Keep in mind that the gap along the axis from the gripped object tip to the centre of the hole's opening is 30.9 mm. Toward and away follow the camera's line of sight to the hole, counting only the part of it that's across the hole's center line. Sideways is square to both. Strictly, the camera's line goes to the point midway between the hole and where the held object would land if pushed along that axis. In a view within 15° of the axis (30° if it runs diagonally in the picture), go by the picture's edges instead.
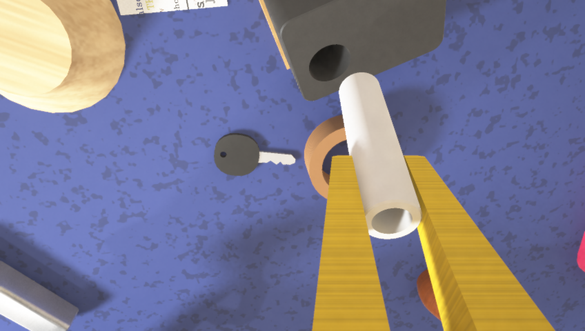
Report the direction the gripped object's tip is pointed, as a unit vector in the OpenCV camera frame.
[0.00, -0.67, 0.74]

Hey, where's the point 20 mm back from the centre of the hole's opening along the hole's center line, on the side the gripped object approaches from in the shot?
[345, 91]

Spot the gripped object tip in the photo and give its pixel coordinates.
[359, 90]

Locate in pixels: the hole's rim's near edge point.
[321, 48]

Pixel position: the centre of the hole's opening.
[330, 63]

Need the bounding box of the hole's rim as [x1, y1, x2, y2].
[309, 44, 350, 81]

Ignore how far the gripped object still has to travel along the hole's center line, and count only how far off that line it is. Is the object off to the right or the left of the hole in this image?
The right

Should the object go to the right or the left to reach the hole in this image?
The left

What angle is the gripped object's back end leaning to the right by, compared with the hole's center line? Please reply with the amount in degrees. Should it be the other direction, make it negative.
-9

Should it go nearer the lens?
No

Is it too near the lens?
Yes

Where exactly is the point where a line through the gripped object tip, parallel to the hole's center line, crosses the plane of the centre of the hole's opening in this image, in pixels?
[333, 45]

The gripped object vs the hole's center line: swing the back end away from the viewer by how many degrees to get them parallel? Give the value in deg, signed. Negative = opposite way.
18

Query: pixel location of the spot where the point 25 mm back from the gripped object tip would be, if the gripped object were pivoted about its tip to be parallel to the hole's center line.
[385, 136]

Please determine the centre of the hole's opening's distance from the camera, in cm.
18.1 cm
